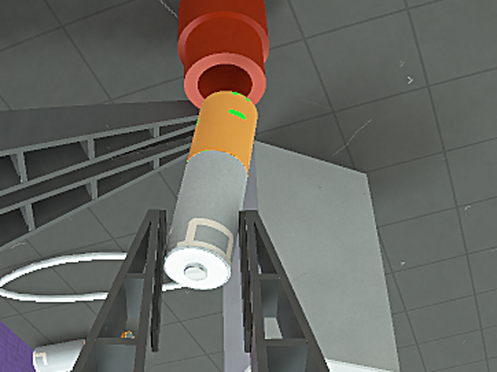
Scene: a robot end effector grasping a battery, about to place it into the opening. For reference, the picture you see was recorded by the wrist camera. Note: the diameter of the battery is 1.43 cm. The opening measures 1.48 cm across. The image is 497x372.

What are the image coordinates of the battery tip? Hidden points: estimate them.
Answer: [229, 112]
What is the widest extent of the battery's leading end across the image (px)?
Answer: 57
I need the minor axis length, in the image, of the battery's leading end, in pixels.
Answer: 43
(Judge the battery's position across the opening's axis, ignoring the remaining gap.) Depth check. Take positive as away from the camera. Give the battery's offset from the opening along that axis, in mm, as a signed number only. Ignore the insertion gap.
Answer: -5.3
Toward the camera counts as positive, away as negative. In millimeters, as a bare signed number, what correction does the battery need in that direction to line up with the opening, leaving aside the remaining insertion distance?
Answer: -5.3
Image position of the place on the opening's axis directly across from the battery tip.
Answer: [226, 128]
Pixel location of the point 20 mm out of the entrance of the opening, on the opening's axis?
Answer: [226, 136]
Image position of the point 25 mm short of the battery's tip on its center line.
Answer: [214, 183]
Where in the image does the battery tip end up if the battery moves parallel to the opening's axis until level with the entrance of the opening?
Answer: [227, 69]
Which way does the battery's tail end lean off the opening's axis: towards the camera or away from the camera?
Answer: Towards
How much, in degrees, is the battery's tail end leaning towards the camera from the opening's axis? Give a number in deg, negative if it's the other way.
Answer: +3
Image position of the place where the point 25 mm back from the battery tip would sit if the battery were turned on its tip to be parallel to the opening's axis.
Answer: [232, 187]
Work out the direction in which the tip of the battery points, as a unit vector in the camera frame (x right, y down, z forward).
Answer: [0.17, -0.75, 0.64]
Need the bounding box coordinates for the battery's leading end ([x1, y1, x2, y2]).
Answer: [200, 90, 257, 134]
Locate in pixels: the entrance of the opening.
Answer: [224, 84]
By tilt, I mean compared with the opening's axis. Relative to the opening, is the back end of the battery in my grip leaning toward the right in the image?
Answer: No
